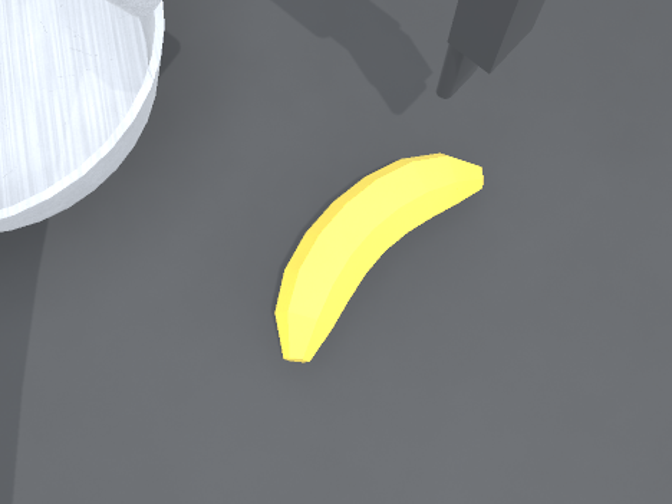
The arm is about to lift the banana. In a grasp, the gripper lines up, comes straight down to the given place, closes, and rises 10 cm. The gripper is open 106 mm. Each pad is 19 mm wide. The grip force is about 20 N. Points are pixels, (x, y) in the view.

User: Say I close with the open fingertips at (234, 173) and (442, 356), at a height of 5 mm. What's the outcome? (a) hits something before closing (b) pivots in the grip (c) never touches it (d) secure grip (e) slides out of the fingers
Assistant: d
